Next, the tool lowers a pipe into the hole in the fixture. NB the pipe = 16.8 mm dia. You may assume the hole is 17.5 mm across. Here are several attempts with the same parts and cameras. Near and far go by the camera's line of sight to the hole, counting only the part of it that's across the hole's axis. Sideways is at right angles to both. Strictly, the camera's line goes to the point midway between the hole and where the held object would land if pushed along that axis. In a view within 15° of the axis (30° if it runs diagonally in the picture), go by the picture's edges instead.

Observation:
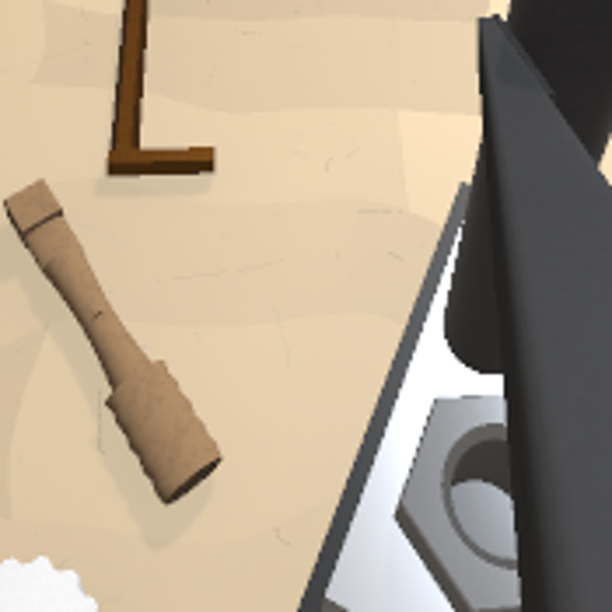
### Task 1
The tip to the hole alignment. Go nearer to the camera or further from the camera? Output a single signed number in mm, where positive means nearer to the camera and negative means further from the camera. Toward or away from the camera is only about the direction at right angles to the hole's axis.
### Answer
21.5
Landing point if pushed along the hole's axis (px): [485, 336]

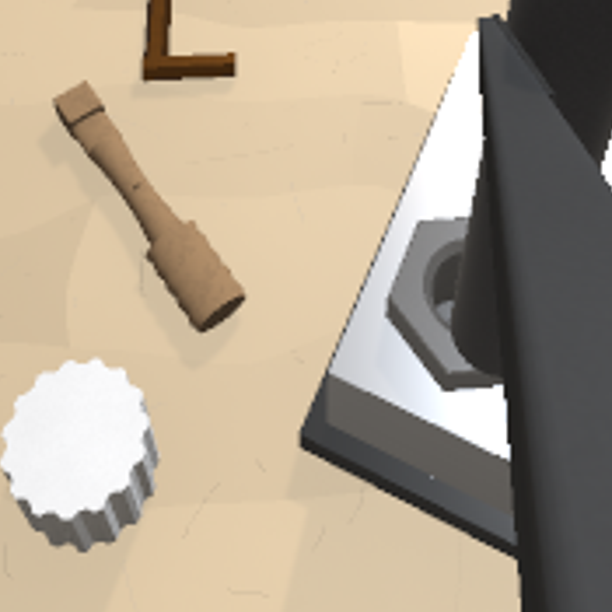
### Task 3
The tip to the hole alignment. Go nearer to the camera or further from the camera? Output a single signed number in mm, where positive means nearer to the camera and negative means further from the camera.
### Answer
-11.2
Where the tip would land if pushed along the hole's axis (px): [488, 352]

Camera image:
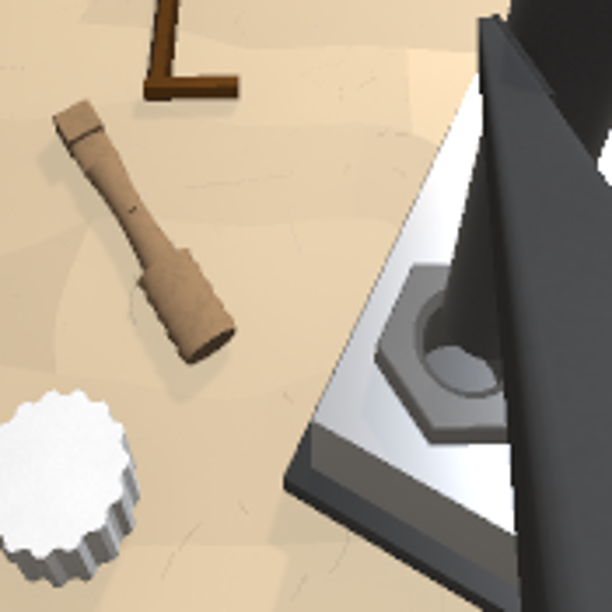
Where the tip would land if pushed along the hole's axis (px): [479, 340]

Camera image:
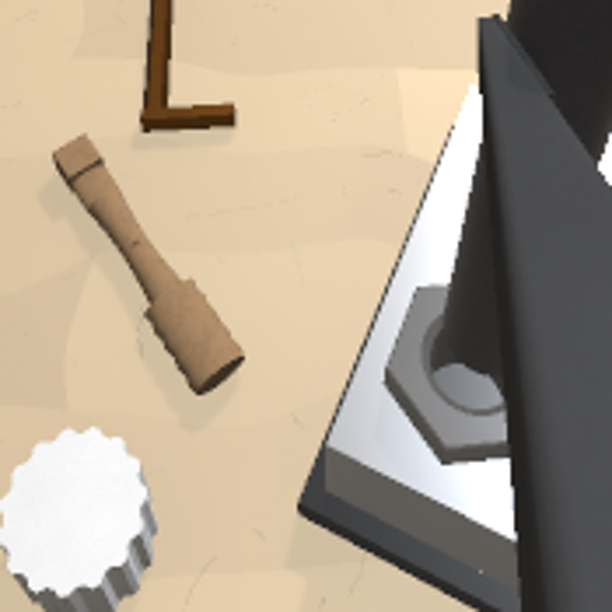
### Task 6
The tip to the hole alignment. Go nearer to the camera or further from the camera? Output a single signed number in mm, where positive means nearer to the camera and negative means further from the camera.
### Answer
-2.7
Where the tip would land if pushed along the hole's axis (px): [476, 373]

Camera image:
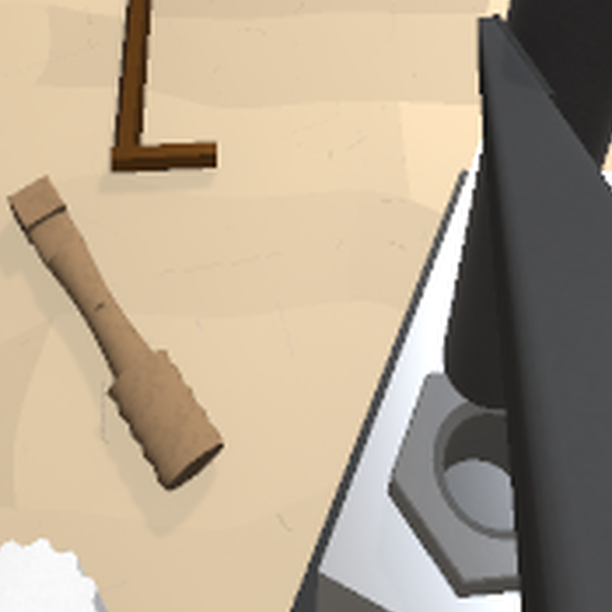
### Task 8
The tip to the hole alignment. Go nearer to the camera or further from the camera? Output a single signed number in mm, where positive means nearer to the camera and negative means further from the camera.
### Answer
15.4
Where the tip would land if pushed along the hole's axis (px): [488, 362]

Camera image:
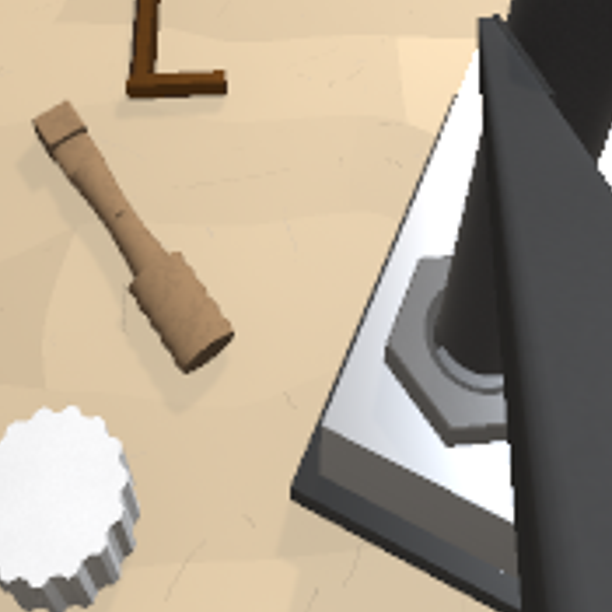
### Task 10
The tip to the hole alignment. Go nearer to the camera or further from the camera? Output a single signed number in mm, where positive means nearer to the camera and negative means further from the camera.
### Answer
0.0
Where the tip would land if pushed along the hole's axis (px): [482, 333]

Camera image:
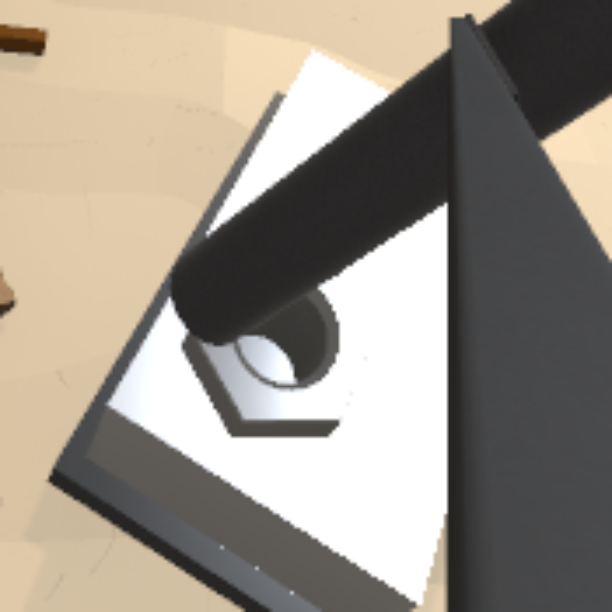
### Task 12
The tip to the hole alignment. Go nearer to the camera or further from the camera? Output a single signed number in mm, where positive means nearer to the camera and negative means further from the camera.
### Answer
-8.4
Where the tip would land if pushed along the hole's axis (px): [197, 323]

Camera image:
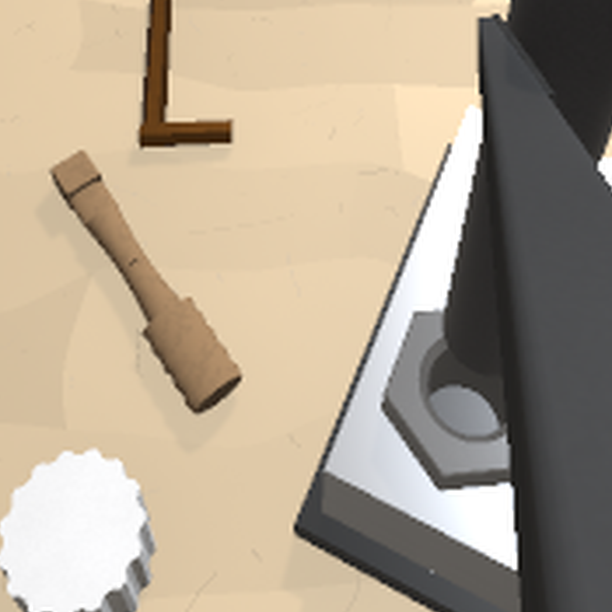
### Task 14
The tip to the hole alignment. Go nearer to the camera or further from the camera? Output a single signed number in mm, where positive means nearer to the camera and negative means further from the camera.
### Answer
0.0
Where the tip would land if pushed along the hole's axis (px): [471, 384]
